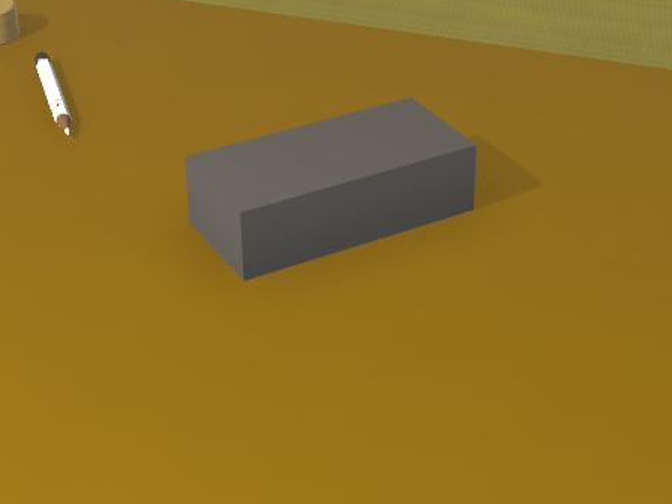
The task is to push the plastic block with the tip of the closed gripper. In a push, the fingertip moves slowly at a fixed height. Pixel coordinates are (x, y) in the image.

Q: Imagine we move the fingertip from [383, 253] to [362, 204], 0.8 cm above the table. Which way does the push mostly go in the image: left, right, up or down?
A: up

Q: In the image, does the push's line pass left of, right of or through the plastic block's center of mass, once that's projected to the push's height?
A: Right of it

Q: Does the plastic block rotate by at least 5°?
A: Yes.
